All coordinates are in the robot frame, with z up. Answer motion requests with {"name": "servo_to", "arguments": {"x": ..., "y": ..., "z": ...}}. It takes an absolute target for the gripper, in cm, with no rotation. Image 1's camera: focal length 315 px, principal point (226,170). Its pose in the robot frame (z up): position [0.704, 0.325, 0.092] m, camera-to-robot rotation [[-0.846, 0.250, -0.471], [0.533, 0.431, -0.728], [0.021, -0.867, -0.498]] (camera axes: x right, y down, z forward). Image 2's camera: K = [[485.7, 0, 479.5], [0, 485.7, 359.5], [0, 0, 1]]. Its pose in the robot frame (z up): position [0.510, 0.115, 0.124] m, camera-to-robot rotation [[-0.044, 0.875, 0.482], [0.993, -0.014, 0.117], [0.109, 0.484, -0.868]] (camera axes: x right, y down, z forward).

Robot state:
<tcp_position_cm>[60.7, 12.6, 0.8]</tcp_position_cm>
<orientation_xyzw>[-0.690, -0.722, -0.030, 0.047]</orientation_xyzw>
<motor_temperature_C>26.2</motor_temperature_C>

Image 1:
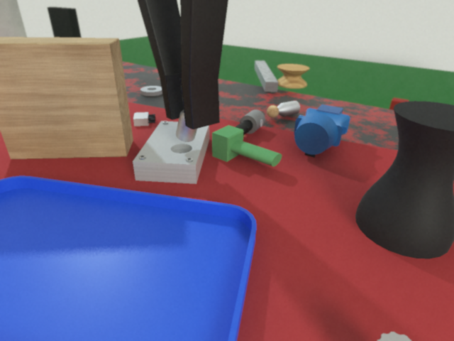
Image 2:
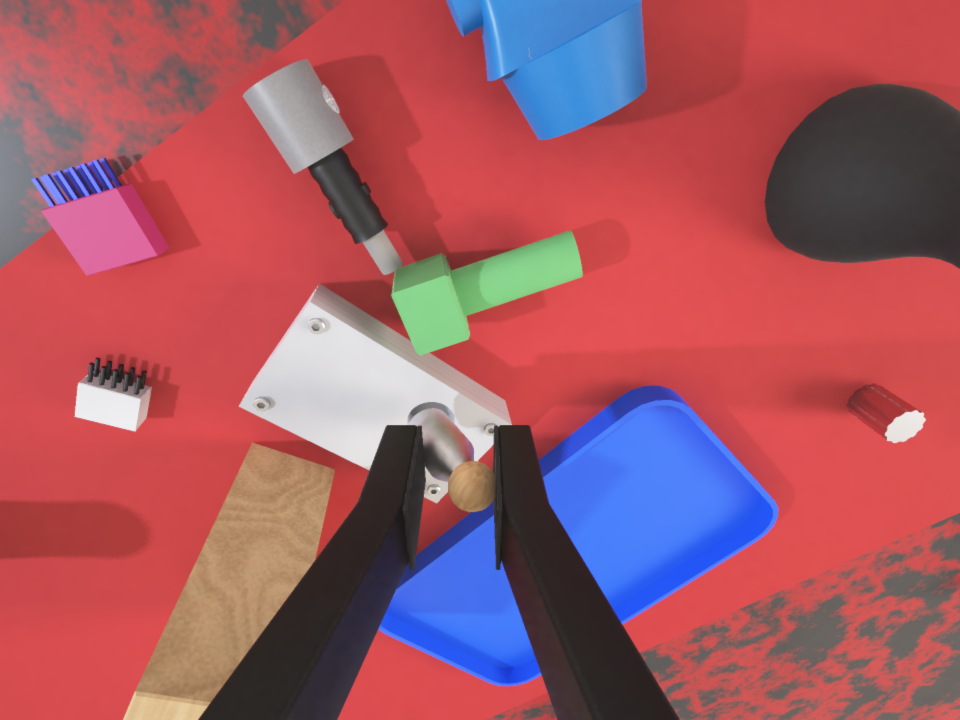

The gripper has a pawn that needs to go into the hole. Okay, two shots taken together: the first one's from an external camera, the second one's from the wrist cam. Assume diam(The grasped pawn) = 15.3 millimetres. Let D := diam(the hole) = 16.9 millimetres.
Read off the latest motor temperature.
26.2 C
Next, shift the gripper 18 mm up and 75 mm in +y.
{"name": "servo_to", "arguments": {"x": 60.7, "y": 20.1, "z": 2.6}}
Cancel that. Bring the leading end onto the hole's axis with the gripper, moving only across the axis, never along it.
{"name": "servo_to", "arguments": {"x": 61.1, "y": 12.7, "z": 0.8}}
